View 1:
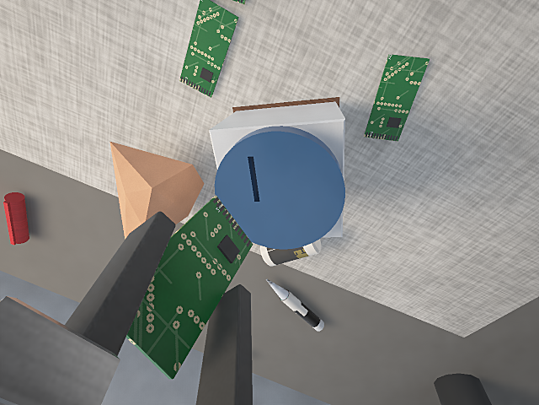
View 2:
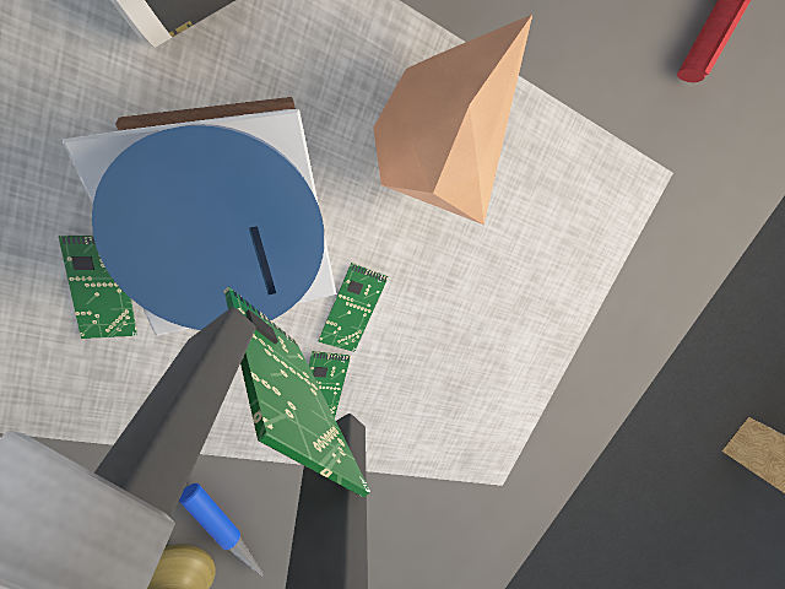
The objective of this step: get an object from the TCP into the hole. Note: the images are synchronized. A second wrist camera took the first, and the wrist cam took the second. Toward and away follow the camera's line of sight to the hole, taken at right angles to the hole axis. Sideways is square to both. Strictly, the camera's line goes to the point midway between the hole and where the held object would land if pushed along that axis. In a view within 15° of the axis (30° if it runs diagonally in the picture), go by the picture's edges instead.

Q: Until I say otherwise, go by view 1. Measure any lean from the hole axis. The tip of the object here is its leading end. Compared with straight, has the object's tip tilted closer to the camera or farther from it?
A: Closer to the camera.
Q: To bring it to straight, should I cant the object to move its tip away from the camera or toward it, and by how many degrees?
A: Tip away from the camera, 4°
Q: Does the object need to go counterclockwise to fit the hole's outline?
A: No
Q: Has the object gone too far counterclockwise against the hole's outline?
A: Yes
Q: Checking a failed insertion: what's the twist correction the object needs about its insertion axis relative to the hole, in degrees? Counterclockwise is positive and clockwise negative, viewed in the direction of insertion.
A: -29°
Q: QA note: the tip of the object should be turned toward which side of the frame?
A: Left
